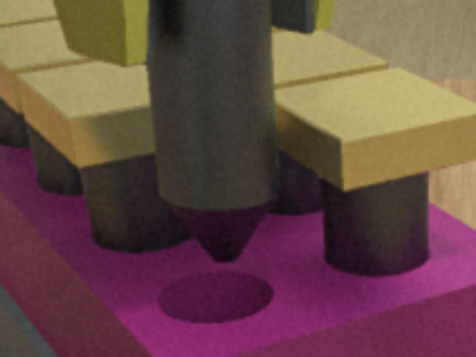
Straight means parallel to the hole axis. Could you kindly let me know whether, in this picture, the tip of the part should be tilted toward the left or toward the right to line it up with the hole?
The tip should be tilted toward the right.
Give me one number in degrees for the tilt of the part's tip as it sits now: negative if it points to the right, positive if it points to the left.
+2°
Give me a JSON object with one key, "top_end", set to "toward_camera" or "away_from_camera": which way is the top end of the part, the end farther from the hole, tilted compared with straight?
{"top_end": "away_from_camera"}
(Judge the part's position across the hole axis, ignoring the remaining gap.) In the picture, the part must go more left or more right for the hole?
More left
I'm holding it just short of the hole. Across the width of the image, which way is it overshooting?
To the right.
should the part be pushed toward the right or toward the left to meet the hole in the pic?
toward the left
